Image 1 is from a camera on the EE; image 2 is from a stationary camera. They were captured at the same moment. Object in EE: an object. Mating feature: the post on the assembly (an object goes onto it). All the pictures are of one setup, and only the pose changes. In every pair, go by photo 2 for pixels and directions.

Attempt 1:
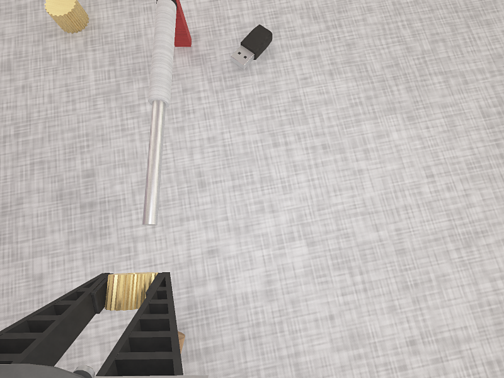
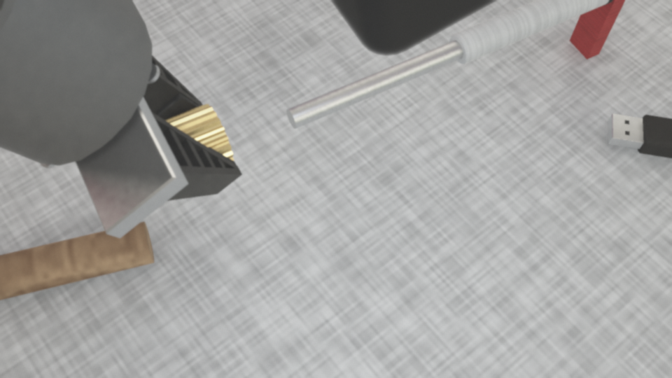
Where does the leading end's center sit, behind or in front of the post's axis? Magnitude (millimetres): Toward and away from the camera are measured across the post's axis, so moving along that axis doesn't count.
5.3 mm behind

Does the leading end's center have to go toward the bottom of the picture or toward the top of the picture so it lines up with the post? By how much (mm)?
4.3 mm down

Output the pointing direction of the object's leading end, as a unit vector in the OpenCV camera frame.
[0.87, -0.39, 0.30]

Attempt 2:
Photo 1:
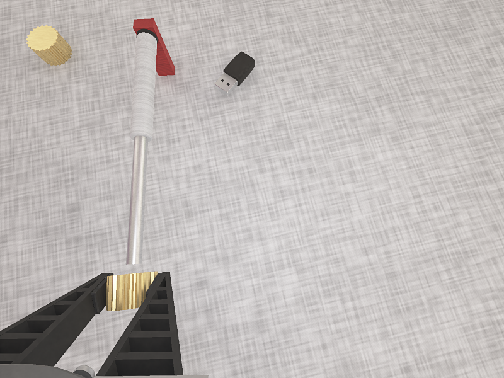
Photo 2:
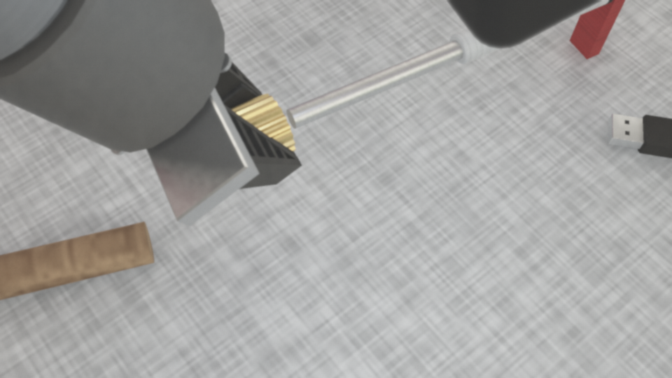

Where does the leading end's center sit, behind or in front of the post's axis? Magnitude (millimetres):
0.0 mm

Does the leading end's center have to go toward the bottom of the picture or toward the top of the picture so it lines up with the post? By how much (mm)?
0.0 mm

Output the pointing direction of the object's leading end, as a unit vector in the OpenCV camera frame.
[0.86, -0.43, 0.29]

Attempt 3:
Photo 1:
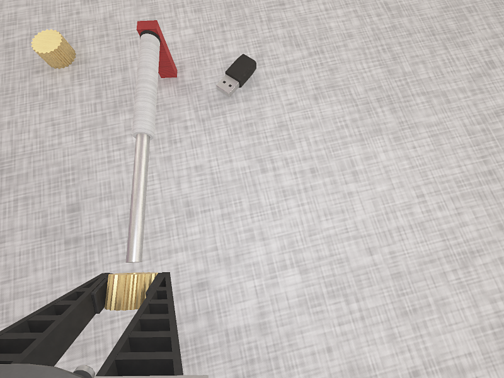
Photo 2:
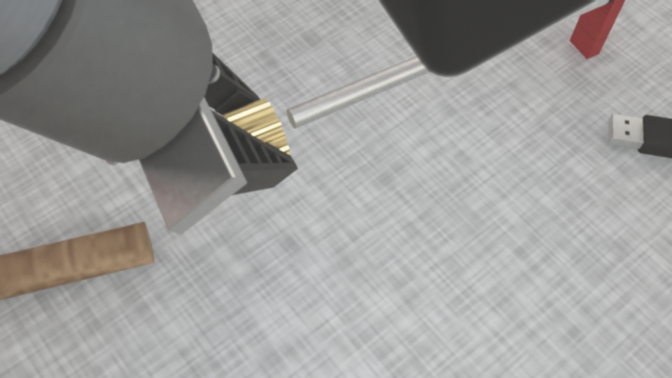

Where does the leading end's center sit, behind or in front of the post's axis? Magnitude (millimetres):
3.2 mm behind

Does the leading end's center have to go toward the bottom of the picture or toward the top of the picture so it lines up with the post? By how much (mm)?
1.2 mm up

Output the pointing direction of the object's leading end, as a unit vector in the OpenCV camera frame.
[0.90, -0.38, 0.22]

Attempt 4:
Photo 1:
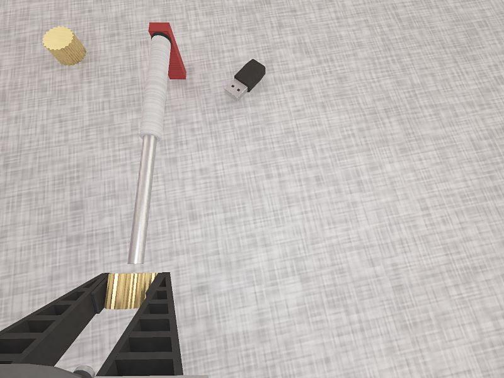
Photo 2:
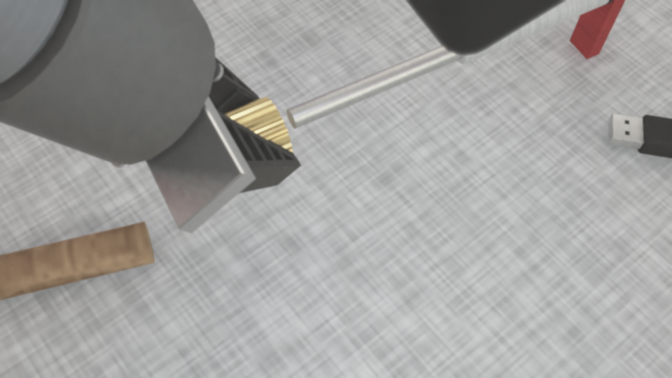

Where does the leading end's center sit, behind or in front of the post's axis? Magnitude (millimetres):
4.1 mm behind

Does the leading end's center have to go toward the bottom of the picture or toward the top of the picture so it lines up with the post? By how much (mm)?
0.8 mm up

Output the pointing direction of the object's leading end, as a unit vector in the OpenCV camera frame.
[0.88, -0.41, 0.26]

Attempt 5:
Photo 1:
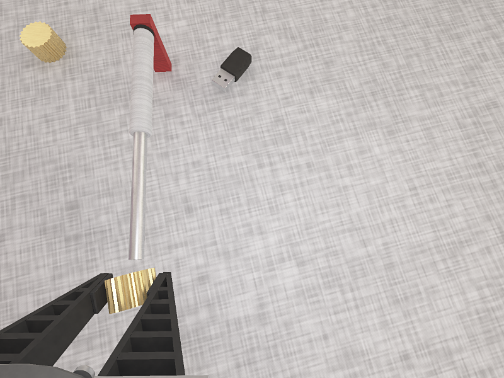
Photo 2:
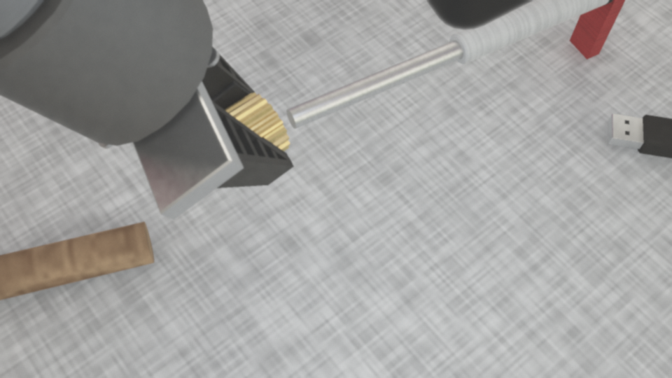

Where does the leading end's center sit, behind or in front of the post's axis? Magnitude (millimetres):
1.4 mm behind

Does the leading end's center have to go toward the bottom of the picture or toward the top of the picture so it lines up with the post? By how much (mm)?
2.1 mm down

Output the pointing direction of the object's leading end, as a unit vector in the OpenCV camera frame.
[0.77, -0.54, 0.34]
